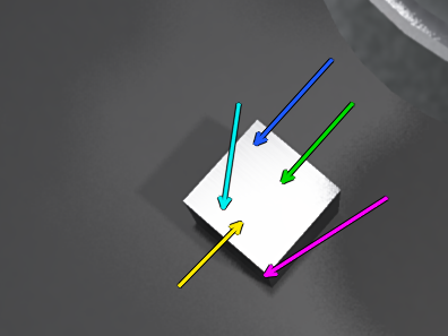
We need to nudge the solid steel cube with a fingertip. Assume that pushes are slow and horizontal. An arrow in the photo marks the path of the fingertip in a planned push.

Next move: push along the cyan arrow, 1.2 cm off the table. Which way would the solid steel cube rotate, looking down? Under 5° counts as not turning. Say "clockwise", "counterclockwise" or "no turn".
counterclockwise

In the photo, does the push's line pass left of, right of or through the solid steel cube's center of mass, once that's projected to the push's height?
Left of it

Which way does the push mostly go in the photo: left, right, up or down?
down

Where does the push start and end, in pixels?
From (238, 104) to (223, 207)
